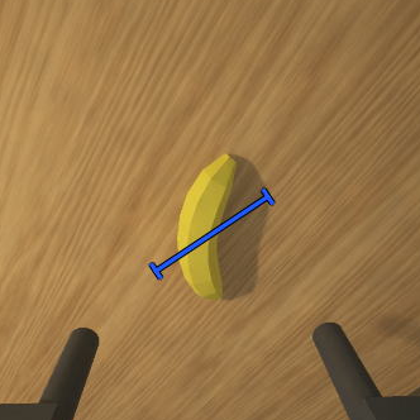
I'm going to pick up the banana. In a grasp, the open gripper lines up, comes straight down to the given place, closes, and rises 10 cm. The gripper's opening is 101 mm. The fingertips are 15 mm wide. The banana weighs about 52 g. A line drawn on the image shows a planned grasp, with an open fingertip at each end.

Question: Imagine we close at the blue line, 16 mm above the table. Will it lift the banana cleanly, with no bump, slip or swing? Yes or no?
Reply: No
